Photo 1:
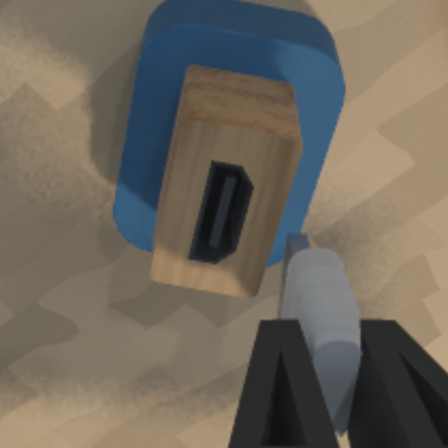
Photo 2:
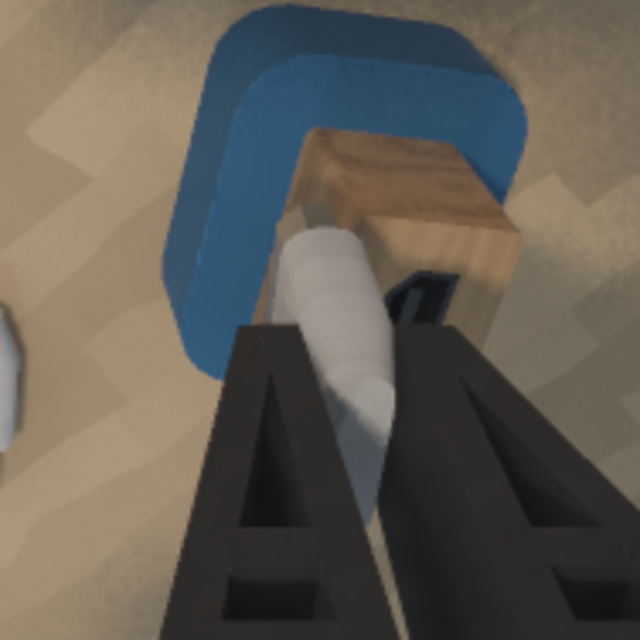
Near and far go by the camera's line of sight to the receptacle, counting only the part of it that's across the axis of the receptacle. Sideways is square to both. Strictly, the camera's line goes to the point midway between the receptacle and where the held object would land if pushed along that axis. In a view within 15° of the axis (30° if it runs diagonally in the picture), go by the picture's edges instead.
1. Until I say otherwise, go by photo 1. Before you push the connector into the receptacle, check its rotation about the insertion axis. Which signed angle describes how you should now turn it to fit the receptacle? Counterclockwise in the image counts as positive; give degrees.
-9.2°
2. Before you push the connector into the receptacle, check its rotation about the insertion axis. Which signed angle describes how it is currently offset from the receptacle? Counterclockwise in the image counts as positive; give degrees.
+9.2°
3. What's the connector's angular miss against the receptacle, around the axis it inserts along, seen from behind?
9.2 degrees counterclockwise
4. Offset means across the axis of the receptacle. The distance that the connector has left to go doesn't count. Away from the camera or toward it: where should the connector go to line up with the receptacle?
Toward it
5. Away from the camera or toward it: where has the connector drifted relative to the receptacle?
Away from it
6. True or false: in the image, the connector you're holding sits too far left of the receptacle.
False
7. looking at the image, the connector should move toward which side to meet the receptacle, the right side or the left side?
the left side
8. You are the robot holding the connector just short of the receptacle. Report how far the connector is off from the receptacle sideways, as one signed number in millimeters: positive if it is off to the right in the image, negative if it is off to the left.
+10.0 mm
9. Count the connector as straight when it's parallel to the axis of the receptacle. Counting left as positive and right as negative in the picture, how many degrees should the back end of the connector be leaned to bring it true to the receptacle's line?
5.0°
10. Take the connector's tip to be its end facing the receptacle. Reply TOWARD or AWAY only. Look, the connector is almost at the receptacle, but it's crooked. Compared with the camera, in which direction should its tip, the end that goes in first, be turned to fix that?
TOWARD
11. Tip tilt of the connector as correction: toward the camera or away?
As correction, the tip should be tilted 1.8° toward the camera.
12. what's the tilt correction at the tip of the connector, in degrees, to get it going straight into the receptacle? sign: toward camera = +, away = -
+1.8°
